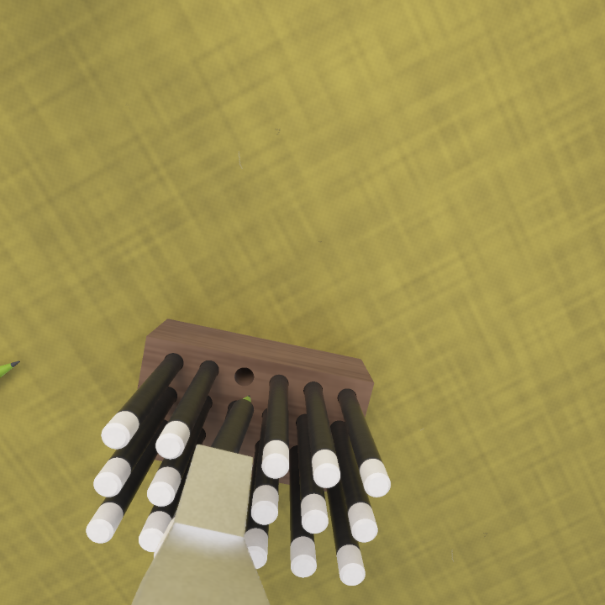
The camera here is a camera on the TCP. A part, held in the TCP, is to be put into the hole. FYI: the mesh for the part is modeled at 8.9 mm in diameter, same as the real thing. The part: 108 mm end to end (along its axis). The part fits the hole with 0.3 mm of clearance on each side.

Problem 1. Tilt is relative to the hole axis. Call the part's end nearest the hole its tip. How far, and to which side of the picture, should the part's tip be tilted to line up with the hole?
4° to the left
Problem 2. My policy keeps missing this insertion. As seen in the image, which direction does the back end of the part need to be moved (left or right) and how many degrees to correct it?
Right, 4 degrees
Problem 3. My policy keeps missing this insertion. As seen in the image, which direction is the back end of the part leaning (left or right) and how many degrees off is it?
Left, 4 degrees
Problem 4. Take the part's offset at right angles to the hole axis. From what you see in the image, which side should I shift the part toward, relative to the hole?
The left
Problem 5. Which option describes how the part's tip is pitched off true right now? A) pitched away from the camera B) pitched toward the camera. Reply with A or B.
A
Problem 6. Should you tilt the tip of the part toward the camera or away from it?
toward
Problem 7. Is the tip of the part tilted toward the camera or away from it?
away
